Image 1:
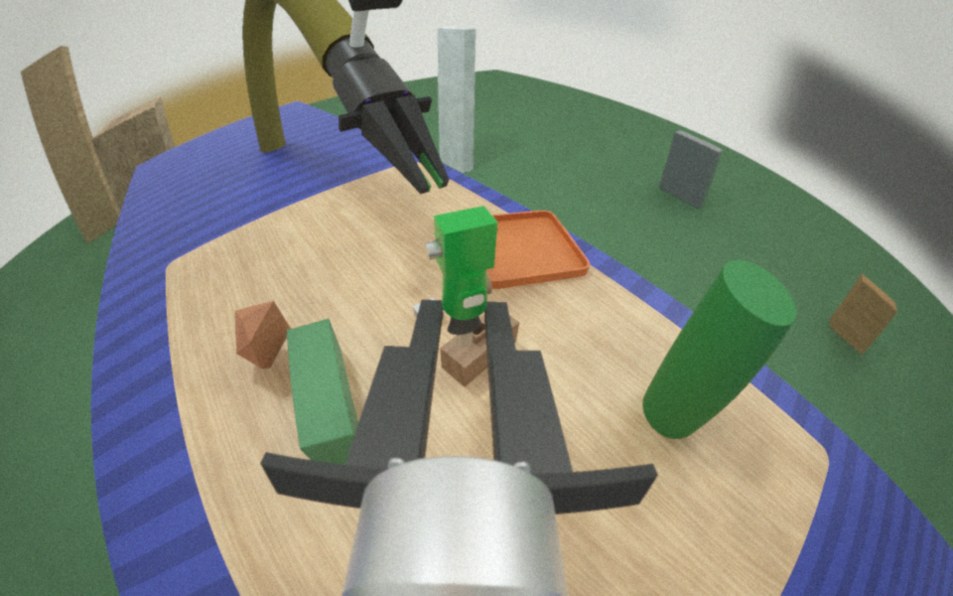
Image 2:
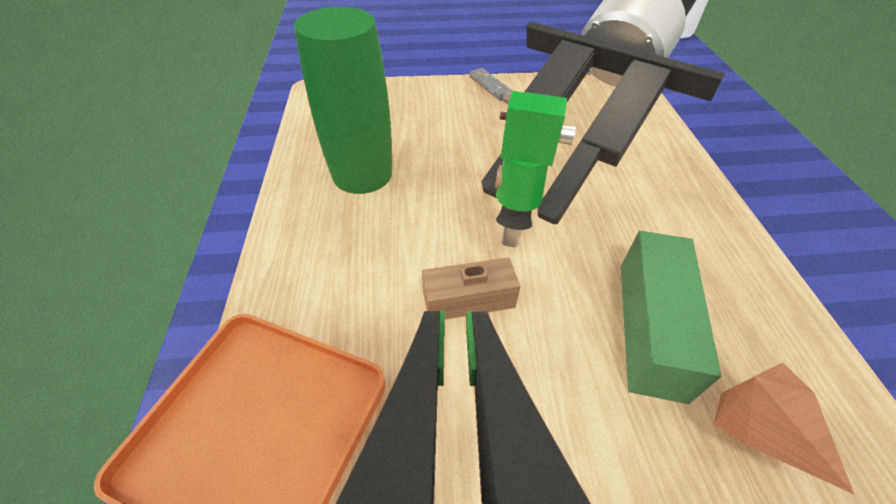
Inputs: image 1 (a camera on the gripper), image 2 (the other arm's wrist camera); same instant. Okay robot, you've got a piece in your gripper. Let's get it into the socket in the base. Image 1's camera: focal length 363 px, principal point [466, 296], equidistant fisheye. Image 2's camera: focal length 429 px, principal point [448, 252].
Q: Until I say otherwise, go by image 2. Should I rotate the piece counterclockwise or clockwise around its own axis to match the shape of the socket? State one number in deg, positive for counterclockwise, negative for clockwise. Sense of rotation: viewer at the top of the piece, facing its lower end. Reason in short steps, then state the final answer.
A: Across its lower end, its midline runs from [501, 242] to [518, 245]
Matched to the socket, that would run from [501, 244] to [517, 242]
So it's rolled about 25° clockwise
Answer: +25
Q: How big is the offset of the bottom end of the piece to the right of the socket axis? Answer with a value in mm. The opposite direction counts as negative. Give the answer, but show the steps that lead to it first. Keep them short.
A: Lower end at [509, 243], socket at [474, 271]
Gap along the axis ≈ 11.3 mm
Pushed straight in, it lands at [507, 255]
Its miss has a component of 30.6 px right
Scale that way ≈ 1.55 px/mm
Offset = 30.6 / 1.55 = 19.7 mm
Answer: +19.7
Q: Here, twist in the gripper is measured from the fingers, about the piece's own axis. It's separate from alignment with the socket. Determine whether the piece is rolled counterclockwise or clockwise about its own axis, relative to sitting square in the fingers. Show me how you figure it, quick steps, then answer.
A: Across its lower end, its midline runs from [501, 242] to [518, 245]
Square in the fingers, that would run from [502, 240] to [517, 247]
So it's rolled about 22° counterclockwise
Answer: Counterclockwise
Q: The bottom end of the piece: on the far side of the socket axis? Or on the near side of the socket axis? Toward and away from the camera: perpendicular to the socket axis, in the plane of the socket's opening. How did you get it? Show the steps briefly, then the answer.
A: Image 2: lower end at [509, 243], socket at [474, 271]
Image 1: lower end at [464, 344], socket at [479, 328]
Let g be the gap along the axis, d the offset away from image 2's camera, and s the offset to the right in image 2
s ≈ 19.7 mm
In image 2 it looks 19.6 mm out along the axis: 0.61 g + 0.79 d - 0.05 s = 19.6
In image 1 it looks -11.2 mm out along the axis: 0.65 g - 0.67 d - 0.36 s = -11.2
Solving: g = 11.4 mm, d = 17.2 mm
Answer: Far side
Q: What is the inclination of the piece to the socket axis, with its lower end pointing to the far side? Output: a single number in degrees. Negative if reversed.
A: -1
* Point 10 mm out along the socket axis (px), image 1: [479, 319]
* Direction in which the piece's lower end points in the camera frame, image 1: [-0.01, 0.70, 0.72]
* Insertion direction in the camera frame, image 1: [-0.01, 0.71, 0.70]
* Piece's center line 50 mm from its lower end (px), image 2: [521, 182]
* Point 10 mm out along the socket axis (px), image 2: [475, 261]
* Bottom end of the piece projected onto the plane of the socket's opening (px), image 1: [464, 355]
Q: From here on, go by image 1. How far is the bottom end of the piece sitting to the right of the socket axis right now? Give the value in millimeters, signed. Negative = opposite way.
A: -9.8
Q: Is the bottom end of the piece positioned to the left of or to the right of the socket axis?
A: Left
